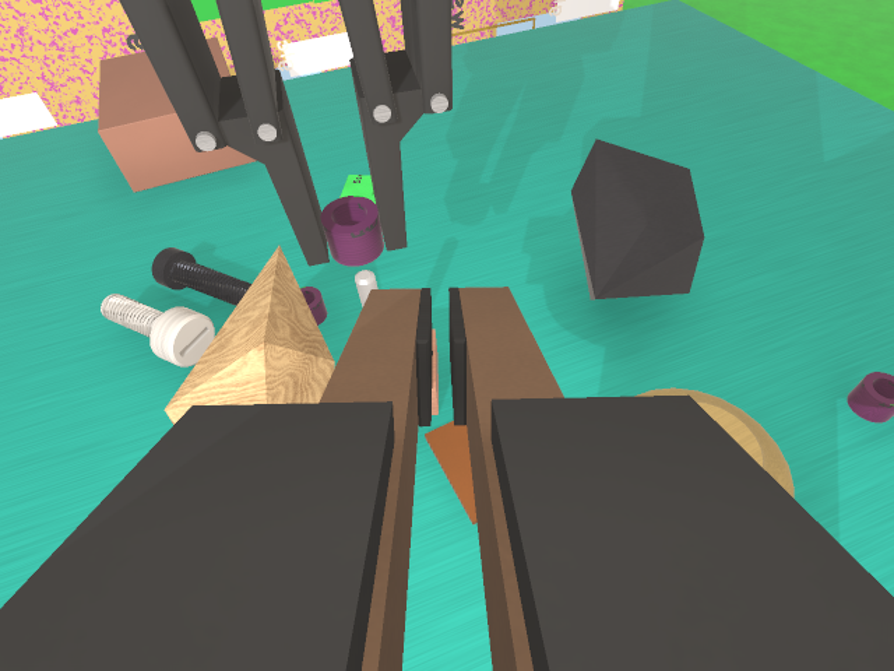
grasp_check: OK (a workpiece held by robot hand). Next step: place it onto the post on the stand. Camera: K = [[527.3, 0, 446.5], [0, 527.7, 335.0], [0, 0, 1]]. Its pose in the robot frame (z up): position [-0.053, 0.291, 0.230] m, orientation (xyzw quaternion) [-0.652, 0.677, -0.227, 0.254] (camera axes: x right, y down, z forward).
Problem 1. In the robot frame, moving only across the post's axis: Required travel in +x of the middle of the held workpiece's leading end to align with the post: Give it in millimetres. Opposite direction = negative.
7.1
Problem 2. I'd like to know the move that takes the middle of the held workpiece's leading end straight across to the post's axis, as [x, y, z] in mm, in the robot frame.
[7.1, 2.0, 0.6]
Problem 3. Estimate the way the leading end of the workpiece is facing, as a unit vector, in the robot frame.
[0.05, 0.01, -1.00]
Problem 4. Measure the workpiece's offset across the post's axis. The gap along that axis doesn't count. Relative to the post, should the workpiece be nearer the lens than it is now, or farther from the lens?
Farther
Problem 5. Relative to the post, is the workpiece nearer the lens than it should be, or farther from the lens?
Nearer
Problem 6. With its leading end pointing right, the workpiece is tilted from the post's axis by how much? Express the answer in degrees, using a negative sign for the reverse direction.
-1
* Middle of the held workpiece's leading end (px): x=357, y=247
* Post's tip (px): x=364, y=275
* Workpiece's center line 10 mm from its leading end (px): x=352, y=226
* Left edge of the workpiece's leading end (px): x=330, y=253
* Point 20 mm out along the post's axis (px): x=354, y=238
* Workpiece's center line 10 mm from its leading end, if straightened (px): x=352, y=226
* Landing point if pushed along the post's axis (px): x=368, y=288
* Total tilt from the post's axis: 2°
